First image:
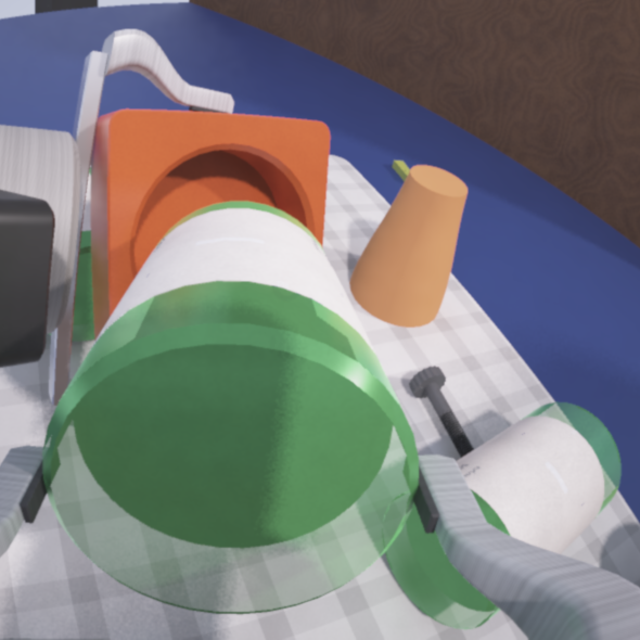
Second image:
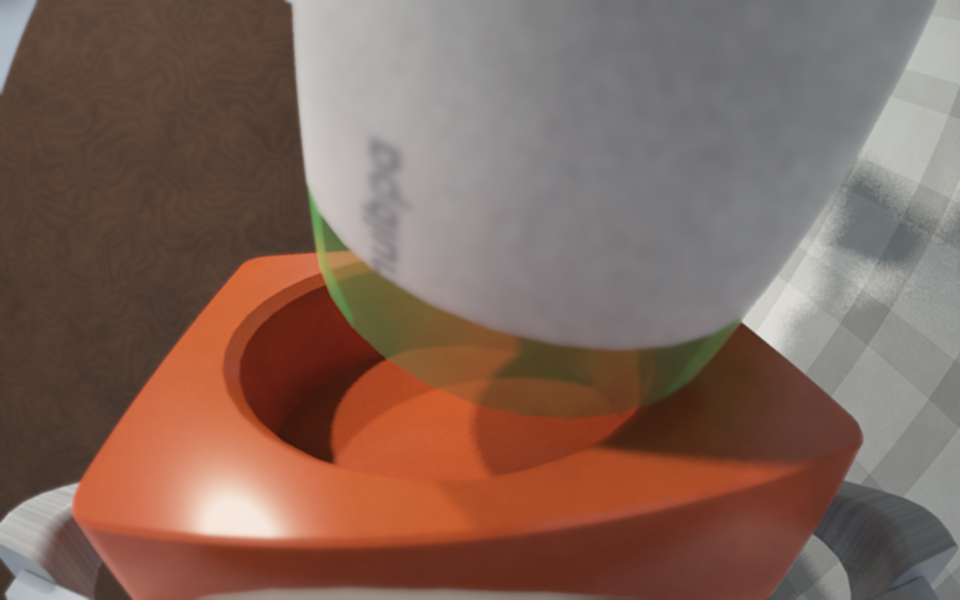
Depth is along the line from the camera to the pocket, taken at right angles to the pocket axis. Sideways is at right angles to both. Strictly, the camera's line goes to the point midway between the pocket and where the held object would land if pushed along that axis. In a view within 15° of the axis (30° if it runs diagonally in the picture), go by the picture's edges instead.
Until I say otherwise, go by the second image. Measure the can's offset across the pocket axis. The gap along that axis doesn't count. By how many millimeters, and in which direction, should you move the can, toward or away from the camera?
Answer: 0.7 mm away from the camera

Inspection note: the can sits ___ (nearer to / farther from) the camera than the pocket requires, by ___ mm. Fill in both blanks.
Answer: Nearer to, 0.7 mm

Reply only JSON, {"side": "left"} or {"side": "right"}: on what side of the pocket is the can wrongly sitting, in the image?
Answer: {"side": "right"}

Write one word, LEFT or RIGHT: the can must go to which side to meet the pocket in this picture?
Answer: LEFT

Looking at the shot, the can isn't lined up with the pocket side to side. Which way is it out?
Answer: Right

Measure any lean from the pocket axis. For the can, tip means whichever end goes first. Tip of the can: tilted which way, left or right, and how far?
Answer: 8° to the left

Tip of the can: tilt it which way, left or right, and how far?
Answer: 8° to the right

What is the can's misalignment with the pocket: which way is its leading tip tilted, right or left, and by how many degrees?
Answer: Left, 8 degrees

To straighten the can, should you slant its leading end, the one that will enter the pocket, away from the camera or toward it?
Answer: toward
